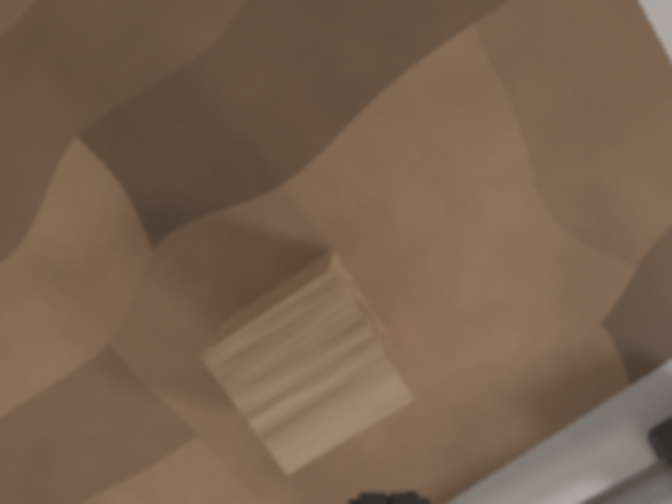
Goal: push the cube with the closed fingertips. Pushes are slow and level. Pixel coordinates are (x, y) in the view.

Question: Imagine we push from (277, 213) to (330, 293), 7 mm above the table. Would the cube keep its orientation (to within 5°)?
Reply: No
